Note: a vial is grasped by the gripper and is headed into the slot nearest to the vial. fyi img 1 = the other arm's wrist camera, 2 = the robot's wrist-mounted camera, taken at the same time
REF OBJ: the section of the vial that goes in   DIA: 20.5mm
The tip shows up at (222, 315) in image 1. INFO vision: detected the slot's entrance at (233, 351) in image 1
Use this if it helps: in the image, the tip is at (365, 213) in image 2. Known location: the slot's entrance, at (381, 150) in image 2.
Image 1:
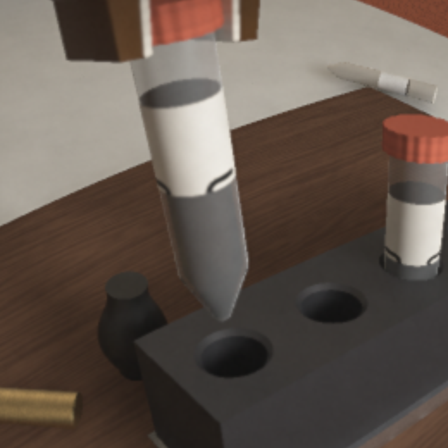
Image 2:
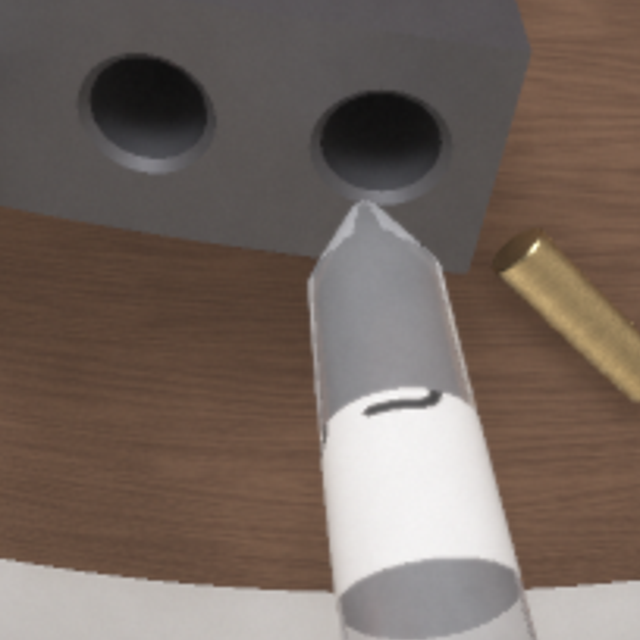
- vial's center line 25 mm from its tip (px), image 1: (209, 249)
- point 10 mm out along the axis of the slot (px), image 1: (230, 325)
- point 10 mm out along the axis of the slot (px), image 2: (381, 185)
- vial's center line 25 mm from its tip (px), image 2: (380, 316)
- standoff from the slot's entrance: 9.3 mm
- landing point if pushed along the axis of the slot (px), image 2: (365, 180)
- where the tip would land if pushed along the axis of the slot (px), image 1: (225, 339)

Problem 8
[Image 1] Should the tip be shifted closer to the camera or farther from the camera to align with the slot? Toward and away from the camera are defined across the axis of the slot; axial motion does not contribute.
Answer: closer

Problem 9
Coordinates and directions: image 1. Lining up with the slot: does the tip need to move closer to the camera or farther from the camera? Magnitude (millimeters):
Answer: 6.8 mm closer

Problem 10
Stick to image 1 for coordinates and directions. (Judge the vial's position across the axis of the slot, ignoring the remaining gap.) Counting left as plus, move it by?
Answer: -2.2 mm

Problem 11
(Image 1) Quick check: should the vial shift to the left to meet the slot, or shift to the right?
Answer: It should shift to the right.

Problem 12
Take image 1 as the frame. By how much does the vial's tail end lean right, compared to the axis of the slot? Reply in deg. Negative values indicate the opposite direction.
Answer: -3

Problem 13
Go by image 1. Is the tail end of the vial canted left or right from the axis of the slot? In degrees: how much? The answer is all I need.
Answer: 3° left

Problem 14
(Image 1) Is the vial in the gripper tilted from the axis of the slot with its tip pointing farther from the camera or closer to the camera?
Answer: farther

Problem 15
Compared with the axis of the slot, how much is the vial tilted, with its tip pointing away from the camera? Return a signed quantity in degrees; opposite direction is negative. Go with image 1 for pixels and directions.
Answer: 5
